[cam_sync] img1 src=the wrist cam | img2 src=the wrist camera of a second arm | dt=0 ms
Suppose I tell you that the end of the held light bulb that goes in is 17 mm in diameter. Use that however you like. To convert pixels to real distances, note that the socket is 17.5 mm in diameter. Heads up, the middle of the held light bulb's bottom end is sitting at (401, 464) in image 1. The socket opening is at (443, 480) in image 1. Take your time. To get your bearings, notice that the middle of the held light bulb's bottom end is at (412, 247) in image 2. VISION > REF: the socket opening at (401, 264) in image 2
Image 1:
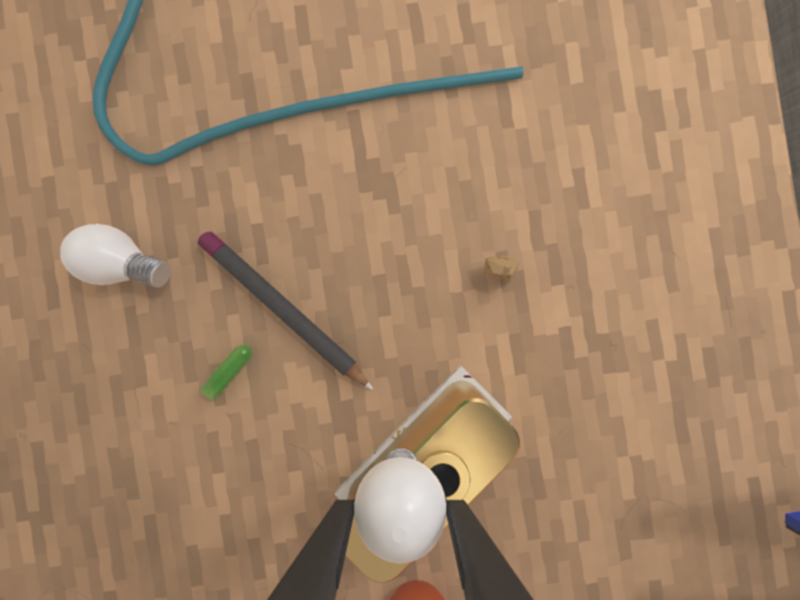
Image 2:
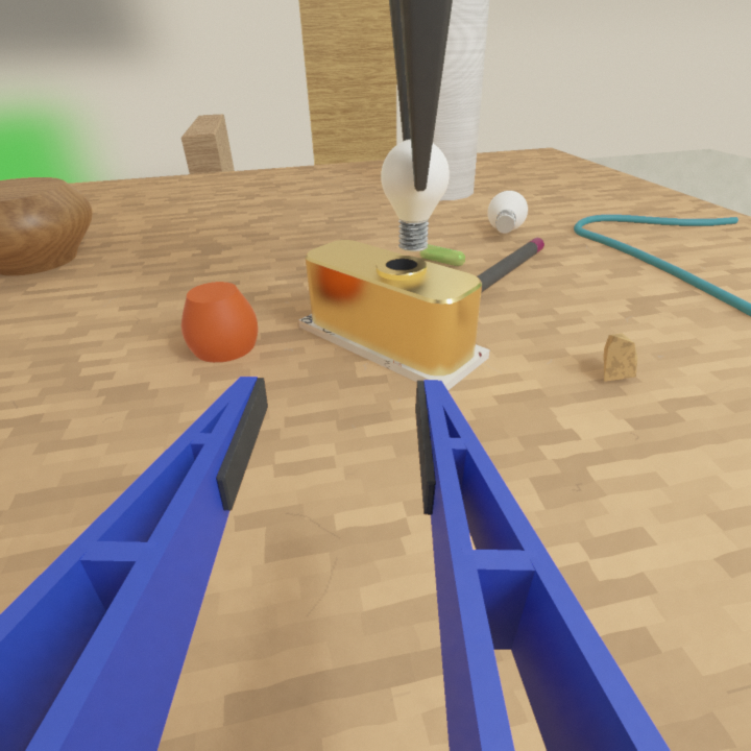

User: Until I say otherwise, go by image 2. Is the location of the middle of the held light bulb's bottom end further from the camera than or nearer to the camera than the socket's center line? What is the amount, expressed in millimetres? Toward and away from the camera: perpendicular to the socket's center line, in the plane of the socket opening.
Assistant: 22 mm further
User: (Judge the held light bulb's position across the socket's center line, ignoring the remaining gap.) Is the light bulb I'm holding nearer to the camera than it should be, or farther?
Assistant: It's farther than it should be.
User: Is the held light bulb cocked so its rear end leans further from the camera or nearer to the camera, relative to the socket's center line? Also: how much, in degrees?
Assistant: 0.6 degrees further
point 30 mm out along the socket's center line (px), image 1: (451, 515)
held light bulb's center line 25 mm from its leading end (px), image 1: (400, 490)
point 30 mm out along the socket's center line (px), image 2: (401, 207)
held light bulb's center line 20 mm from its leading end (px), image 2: (413, 211)
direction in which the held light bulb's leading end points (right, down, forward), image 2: [0.02, 0.83, 0.56]
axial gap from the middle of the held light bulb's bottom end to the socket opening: 2 mm
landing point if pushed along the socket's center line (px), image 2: (412, 249)
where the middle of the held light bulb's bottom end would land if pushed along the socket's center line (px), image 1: (401, 463)
